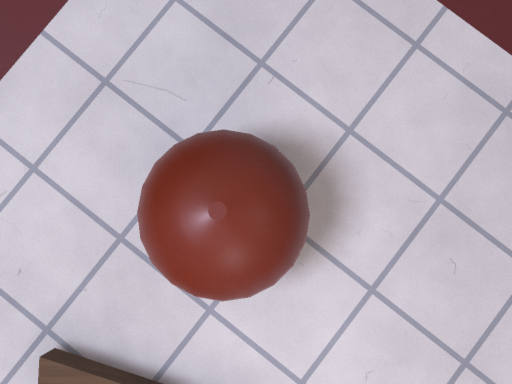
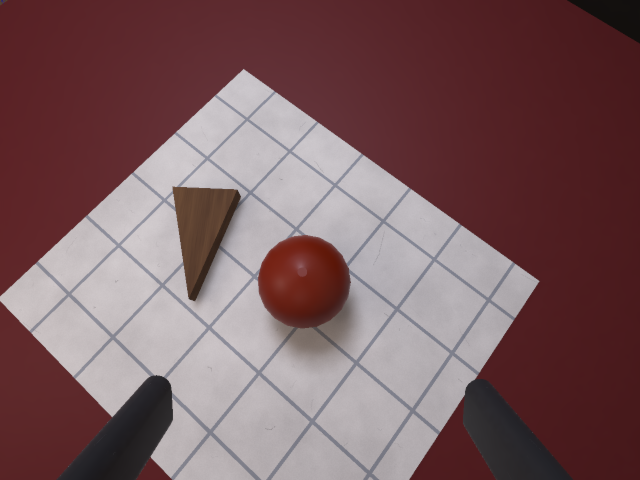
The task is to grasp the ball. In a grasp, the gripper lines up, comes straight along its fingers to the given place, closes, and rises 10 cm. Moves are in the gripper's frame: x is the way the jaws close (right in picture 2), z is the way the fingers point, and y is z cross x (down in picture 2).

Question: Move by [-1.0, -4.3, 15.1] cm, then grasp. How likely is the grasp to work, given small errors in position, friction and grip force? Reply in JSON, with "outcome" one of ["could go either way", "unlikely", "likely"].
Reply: {"outcome": "unlikely"}
